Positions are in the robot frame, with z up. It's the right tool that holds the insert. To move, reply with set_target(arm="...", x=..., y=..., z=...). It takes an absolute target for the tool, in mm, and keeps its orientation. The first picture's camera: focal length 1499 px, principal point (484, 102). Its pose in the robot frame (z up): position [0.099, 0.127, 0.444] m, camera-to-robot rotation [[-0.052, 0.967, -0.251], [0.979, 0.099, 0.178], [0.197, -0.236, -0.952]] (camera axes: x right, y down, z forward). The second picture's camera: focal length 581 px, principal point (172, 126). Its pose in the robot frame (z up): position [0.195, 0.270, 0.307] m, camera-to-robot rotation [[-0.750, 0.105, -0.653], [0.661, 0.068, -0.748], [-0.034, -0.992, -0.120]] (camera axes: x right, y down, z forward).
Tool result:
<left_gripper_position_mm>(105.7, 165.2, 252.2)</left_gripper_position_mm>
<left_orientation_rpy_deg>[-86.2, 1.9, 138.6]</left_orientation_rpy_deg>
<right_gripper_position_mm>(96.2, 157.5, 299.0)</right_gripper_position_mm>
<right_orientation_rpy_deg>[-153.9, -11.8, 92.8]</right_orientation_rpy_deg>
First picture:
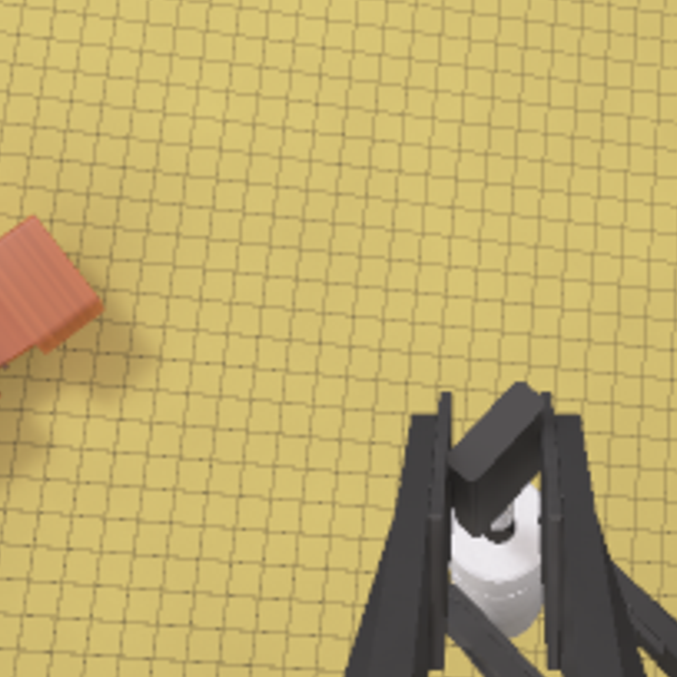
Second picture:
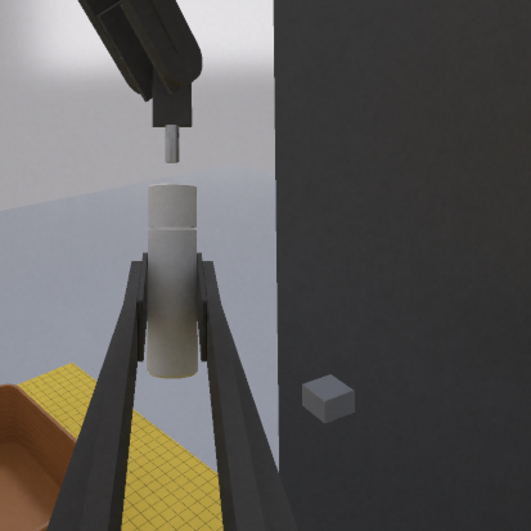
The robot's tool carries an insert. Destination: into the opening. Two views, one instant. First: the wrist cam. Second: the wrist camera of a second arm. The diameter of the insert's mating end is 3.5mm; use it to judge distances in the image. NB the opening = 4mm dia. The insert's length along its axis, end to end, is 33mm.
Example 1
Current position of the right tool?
(96.2, 157.5, 299.0)
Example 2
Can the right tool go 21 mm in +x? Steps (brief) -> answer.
Now at (96.2, 157.5, 299.0)
Move by (21.0, 0.0, 0.0)
x: 96.2 + 21.0 = 117.2
y: 157.5 + 0.0 = 157.5
z: 299.0 + 0.0 = 299.0
=> set_target(arm="right", x=117.2, y=157.5, z=299.0)
